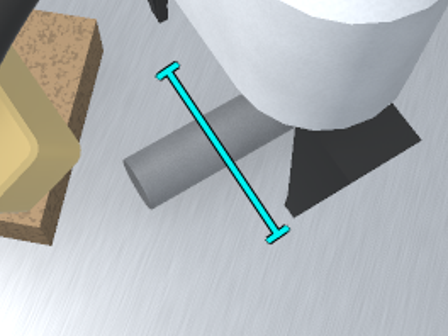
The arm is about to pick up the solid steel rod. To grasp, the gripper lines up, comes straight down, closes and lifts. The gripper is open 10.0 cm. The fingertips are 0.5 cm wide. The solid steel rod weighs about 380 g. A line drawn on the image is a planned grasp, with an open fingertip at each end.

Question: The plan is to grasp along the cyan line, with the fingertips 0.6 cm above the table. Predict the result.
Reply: It's held firmly, and lifts cleanly.
